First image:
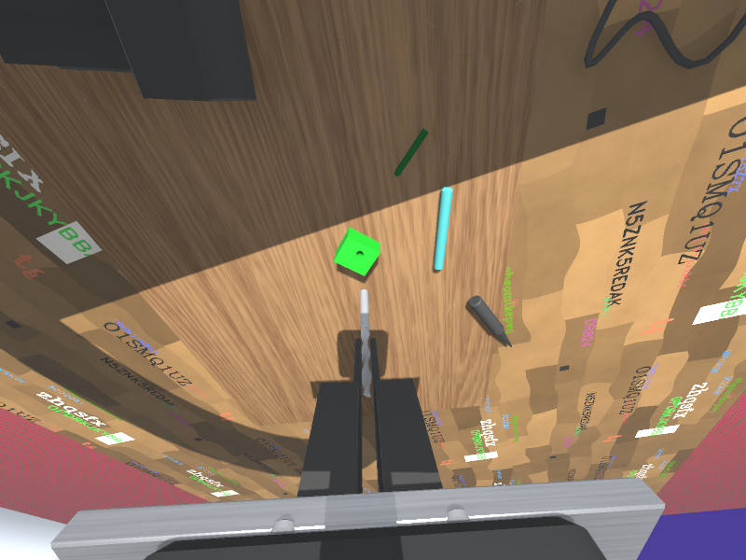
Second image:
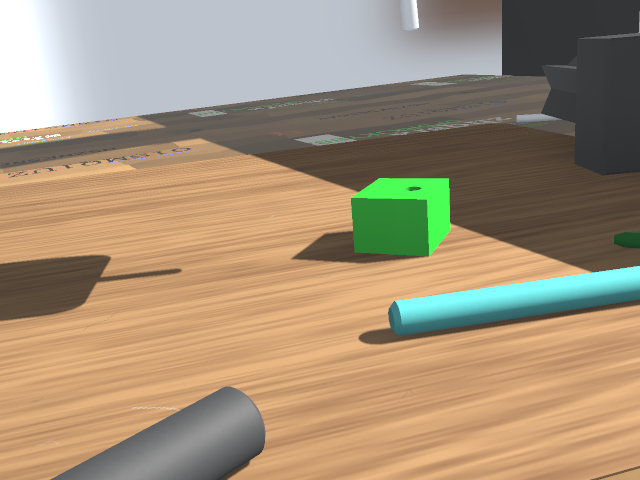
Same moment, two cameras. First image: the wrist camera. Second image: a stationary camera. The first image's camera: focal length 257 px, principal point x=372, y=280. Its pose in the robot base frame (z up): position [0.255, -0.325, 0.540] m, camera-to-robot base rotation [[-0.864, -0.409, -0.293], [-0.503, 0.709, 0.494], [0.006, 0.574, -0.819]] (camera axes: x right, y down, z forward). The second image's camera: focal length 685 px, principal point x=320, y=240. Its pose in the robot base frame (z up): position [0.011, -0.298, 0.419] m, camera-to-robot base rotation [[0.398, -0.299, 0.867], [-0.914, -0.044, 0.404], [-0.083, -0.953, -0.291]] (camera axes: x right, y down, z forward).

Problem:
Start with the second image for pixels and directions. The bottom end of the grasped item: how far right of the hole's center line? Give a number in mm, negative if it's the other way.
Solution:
1.6
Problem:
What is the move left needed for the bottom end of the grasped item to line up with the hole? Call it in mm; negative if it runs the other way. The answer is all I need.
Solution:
1.6
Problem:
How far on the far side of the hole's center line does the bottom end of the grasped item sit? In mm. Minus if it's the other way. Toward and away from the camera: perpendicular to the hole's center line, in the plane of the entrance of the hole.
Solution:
-4.0
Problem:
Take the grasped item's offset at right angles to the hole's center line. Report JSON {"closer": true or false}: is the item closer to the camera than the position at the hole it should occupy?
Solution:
{"closer": true}
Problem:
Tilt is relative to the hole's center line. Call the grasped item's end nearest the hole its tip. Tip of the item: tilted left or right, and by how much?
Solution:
Right by 4°
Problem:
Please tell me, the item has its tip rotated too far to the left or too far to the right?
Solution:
Too far to the right.
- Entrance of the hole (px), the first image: x=359, y=254
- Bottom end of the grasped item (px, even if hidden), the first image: x=364, y=291
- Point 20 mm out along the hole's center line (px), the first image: x=358, y=268
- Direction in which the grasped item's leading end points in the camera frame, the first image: [-0.05, -0.63, 0.77]
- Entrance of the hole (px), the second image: x=412, y=188
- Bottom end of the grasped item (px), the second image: x=411, y=30
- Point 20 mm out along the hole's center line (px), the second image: x=409, y=125
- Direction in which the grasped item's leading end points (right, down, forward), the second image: [0.15, 0.93, 0.34]
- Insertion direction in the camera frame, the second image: [0.08, 0.95, 0.29]
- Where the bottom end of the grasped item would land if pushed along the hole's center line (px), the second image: x=417, y=191
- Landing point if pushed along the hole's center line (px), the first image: x=365, y=253
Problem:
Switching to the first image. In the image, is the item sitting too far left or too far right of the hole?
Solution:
Right
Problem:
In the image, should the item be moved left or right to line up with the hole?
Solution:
Left
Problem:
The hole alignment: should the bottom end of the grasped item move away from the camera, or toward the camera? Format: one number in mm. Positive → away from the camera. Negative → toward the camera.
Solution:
0.9
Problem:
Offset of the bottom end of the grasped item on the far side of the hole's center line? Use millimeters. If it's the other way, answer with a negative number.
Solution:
-0.9
